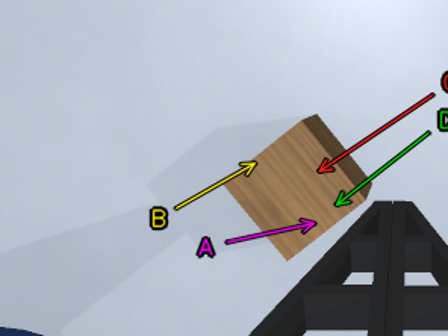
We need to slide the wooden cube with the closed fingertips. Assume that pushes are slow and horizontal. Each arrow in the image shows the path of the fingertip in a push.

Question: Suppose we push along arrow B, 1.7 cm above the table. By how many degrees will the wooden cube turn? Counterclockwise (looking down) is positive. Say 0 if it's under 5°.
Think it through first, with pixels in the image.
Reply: The push goes from (176, 208) to (254, 163).
In the image, it goes mostly right.
The center of mass is at (302, 183).
The push's line passes above the center of mass.
Pushing right, above the center of mass, turns it clockwise.
Answer: -22
